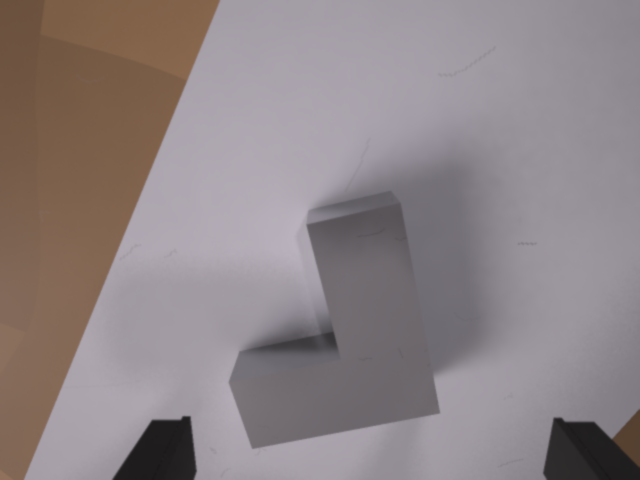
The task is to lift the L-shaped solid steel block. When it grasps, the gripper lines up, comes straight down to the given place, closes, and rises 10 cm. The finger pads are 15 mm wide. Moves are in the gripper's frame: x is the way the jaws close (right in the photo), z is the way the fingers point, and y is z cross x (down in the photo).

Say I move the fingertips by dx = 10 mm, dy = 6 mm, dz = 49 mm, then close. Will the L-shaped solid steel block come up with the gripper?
No

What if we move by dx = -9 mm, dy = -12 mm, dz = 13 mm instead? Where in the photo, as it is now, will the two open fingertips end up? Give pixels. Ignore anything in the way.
(168, 364) and (491, 365)

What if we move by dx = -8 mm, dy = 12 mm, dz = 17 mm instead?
(186, 434) and (477, 435)

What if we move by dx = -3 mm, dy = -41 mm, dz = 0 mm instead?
(159, 269) and (565, 269)
